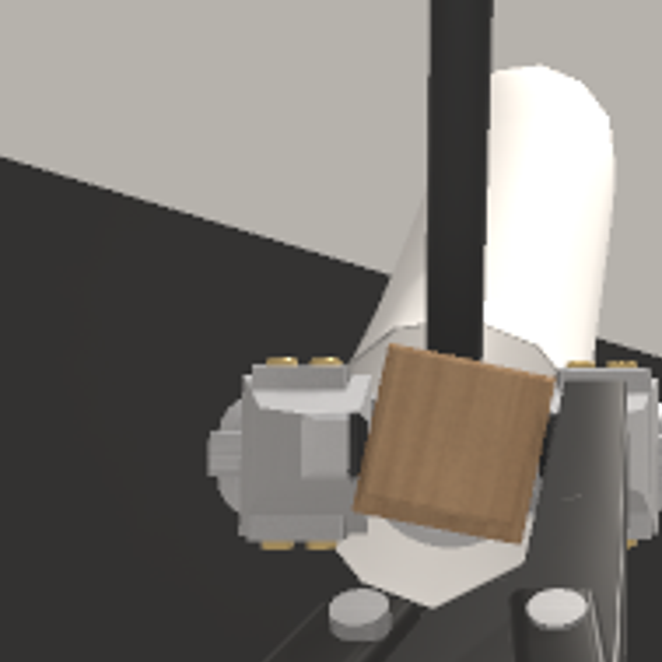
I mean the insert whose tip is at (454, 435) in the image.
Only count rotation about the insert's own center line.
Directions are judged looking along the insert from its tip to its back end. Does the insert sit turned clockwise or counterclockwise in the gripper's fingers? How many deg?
Clockwise, 11°
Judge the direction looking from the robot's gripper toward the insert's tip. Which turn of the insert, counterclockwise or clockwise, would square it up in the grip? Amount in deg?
Clockwise, 11°
